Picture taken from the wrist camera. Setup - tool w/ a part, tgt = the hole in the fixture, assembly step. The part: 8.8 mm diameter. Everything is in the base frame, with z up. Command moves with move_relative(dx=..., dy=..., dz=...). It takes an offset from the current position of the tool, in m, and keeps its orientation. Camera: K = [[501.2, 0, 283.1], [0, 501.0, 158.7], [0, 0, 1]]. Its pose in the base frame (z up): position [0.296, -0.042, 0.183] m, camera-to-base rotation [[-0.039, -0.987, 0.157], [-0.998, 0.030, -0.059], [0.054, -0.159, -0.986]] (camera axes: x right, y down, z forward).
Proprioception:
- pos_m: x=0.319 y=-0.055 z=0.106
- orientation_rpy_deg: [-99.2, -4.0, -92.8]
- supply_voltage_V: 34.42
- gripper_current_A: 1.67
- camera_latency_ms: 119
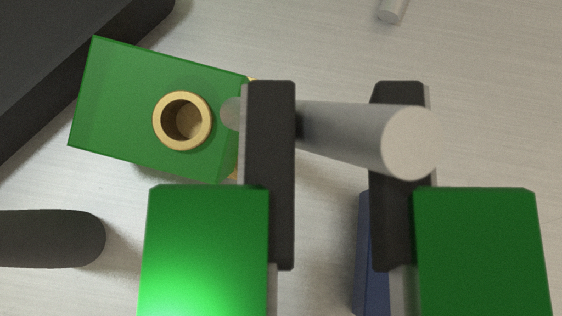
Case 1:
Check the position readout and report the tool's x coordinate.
0.319
